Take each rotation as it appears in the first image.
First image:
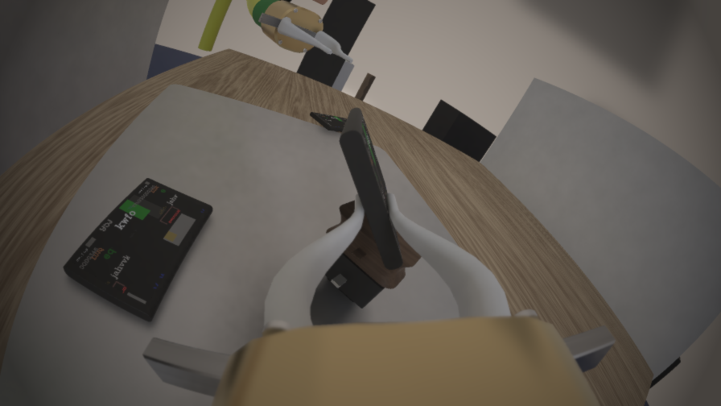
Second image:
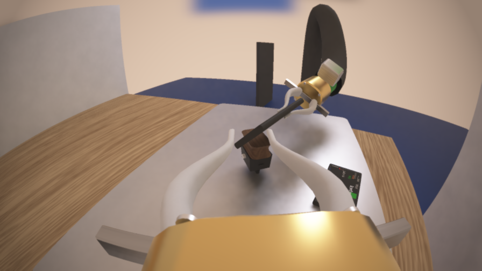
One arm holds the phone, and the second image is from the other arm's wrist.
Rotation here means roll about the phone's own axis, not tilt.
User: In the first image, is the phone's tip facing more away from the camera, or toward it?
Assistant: away
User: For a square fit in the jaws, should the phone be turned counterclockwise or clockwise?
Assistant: clockwise
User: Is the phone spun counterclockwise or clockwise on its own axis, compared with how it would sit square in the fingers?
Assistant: counterclockwise
